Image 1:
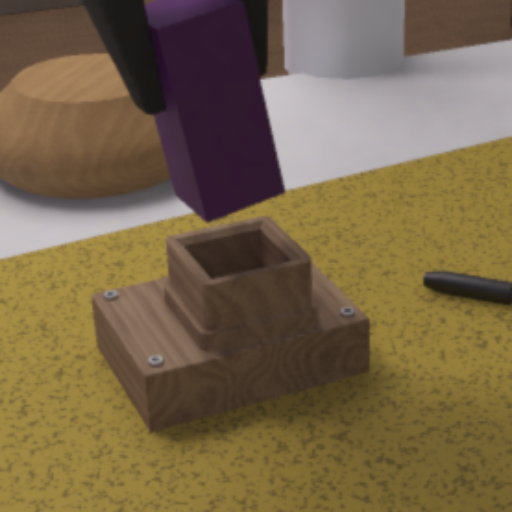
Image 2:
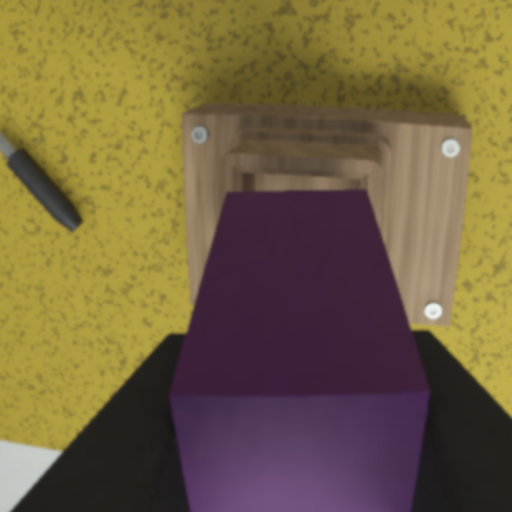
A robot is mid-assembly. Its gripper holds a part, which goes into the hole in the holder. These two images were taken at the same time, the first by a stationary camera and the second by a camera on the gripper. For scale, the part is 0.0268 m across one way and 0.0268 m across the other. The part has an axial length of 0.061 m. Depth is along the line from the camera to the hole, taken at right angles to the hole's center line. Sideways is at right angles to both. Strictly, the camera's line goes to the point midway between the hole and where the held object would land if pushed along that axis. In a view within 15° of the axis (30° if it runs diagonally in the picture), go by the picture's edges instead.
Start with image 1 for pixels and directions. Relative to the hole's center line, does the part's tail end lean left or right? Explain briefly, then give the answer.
Leading end at (229, 194)
50 mm back along its center line: (192, 43)
If it were straight, that would be at (221, 39)
The difference has a component of 29.3 px left
At about 3.43 px/mm, that's 29.3 / 3.43 = 8.5 mm
Its tail end leans asin(8.5 / 50) = 10° that way, so its leading end points right
Answer: Left
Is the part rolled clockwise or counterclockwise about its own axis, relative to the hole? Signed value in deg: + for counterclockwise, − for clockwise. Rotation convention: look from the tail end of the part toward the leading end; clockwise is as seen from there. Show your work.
Across its leading end, its midline runs from (190, 209) to (267, 179)
Matched to the hole, that would run from (190, 209) to (268, 180)
So it's rolled about 2° counterclockwise
Answer: 2
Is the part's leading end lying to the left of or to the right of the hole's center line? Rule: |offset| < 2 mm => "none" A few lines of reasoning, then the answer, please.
Leading end at (229, 194), hole at (237, 248)
Gap along the axis ≈ 21.7 mm
Pushed straight in, it lands at (233, 256)
Its miss has a component of 4.7 px left
Scale that way ≈ 3.11 px/mm
Offset = 4.7 / 3.11 = 1.5 mm
Answer: none
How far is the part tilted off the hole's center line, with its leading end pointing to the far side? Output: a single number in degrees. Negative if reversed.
0
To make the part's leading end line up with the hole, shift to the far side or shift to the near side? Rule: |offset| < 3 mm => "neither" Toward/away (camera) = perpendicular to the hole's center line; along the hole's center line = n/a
Far side
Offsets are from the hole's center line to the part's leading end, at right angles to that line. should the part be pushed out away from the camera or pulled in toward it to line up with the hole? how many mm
pushed out away from the camera, 5.0 mm
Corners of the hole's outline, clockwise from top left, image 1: (182, 240), (260, 223), (293, 257), (213, 275)
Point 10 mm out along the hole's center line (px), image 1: (236, 220)
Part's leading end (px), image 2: (297, 253)
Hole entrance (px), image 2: (298, 234)
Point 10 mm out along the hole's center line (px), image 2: (291, 250)
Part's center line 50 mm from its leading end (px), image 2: (299, 421)
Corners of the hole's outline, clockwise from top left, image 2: (240, 174), (359, 181), (353, 292), (242, 282)
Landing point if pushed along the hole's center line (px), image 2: (312, 218)
